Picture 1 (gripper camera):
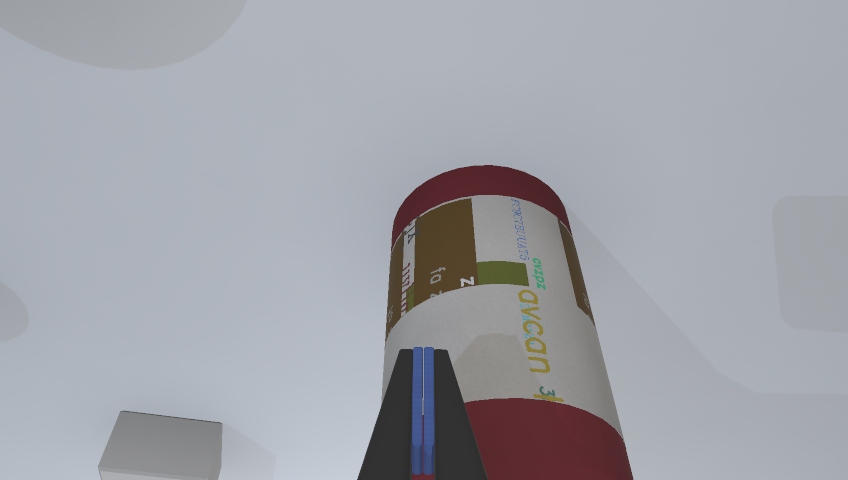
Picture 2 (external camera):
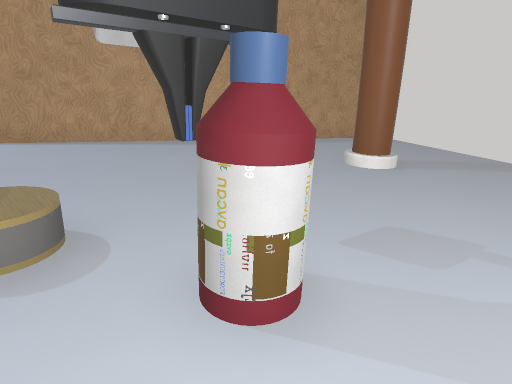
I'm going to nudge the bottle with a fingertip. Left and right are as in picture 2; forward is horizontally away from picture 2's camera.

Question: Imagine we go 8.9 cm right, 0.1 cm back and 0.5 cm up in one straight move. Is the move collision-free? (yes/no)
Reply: no
